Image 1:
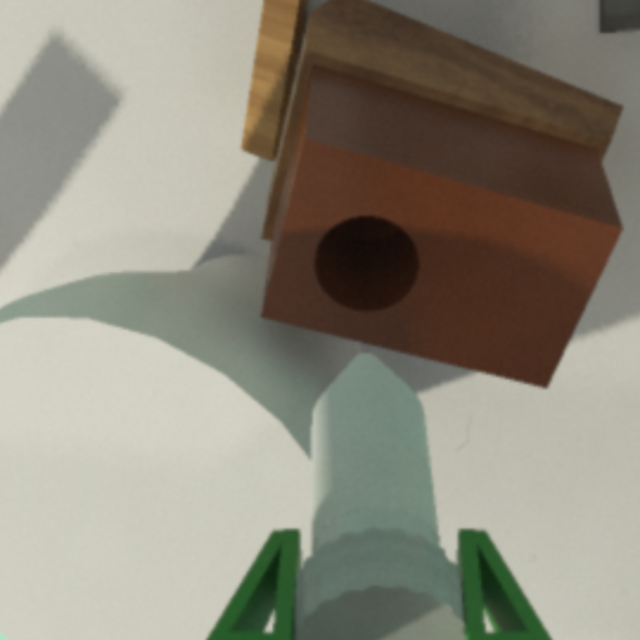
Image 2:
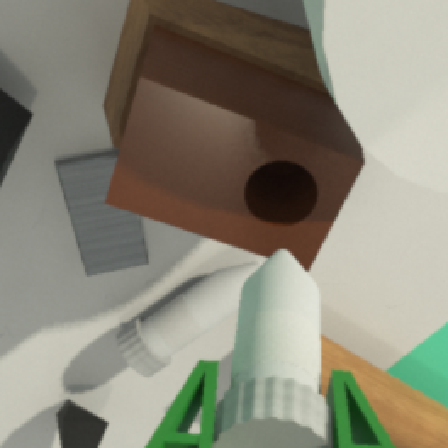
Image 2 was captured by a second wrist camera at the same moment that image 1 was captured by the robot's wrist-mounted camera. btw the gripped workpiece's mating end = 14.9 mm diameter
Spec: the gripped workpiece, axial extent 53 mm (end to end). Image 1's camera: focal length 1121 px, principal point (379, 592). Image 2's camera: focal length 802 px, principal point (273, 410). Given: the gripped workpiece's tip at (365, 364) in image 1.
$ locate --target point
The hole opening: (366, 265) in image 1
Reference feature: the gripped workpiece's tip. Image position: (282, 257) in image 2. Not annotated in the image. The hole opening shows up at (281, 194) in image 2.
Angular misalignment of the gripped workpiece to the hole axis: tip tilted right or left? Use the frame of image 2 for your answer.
right
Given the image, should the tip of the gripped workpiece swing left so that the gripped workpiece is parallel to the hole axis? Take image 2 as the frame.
yes
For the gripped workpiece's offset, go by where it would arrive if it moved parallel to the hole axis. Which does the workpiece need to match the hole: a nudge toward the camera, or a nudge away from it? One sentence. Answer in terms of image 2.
It needs a nudge away from the camera.
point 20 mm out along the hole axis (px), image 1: (365, 335)
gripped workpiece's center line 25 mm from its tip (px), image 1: (371, 477)
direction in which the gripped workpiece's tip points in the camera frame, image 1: [-0.04, -0.71, 0.71]
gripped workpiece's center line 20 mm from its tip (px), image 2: (278, 321)
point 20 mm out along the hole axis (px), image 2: (281, 245)
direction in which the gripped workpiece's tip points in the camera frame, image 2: [0.04, -0.70, 0.71]
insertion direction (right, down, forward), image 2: [0.00, -0.71, 0.71]
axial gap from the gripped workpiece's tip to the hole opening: 25.8 mm
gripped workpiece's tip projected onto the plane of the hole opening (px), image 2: (281, 190)
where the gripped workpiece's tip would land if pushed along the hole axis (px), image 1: (367, 271)
